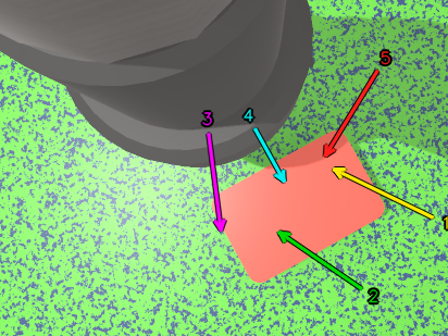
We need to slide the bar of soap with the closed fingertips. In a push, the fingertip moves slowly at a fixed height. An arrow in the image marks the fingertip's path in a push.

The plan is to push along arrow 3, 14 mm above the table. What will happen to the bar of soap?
It slides, and turns counterclockwise by about 30° (seen from above).
